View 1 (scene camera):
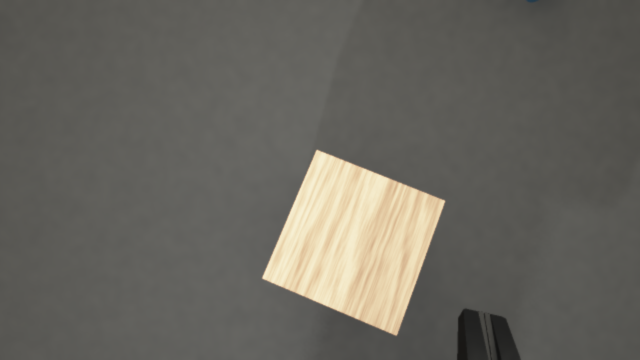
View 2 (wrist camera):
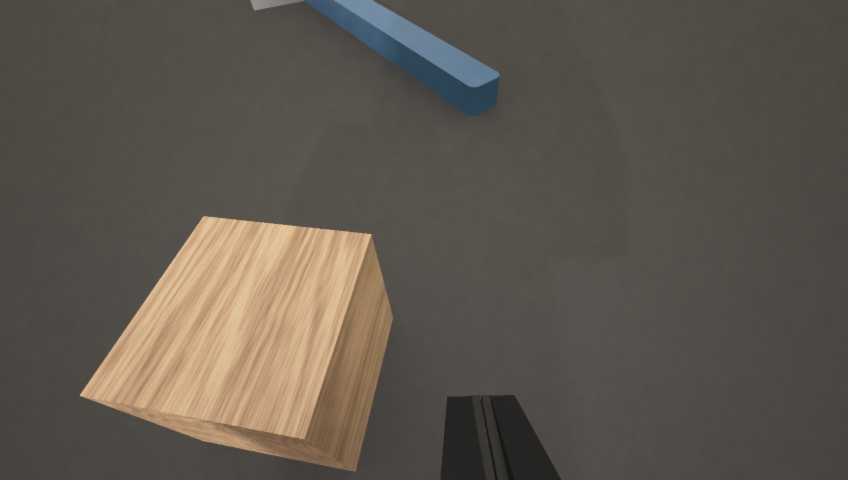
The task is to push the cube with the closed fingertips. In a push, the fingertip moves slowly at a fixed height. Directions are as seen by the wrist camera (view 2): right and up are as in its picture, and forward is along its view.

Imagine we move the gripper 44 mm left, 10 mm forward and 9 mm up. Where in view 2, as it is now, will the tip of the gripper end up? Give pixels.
(329, 359)

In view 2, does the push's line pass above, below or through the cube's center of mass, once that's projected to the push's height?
Through it

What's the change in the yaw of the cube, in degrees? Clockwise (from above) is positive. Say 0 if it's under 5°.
0

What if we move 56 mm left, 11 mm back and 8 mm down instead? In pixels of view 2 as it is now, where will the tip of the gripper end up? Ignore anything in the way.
(257, 456)

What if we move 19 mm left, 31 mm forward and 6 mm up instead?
(413, 348)

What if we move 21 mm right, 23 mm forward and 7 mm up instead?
(533, 354)
